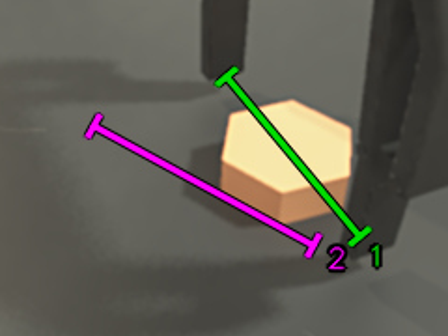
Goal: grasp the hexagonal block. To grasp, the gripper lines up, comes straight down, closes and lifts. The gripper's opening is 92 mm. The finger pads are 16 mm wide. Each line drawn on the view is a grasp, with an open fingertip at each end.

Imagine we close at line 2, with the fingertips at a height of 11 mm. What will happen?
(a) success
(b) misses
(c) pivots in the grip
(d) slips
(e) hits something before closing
b
